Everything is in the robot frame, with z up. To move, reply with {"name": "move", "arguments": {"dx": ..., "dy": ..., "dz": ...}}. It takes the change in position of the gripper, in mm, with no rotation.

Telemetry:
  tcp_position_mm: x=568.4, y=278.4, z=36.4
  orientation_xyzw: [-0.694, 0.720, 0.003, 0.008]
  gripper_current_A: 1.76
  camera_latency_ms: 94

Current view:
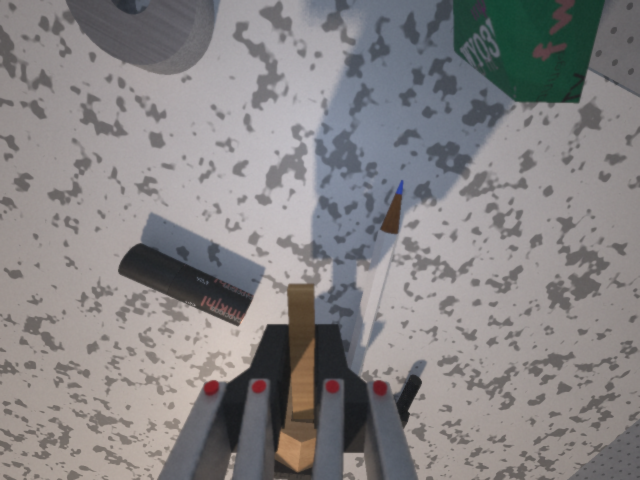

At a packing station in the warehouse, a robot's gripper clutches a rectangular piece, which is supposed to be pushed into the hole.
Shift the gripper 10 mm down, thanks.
{"name": "move", "arguments": {"dx": 0.0, "dy": 0.0, "dz": -10.0}}
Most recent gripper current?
1.76 A
